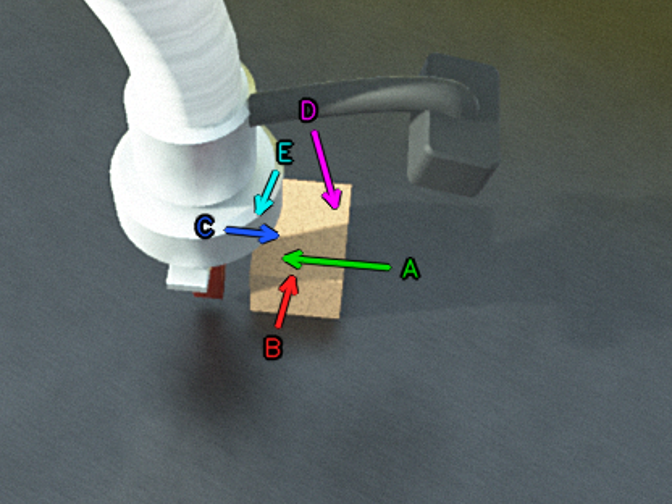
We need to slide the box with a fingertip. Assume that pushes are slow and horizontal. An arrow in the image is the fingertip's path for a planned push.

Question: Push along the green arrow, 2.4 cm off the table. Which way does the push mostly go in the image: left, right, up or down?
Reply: left

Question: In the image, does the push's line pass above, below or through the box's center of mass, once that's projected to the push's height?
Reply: Below it

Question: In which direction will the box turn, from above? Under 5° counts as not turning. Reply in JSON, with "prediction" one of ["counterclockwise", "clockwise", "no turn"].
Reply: {"prediction": "clockwise"}
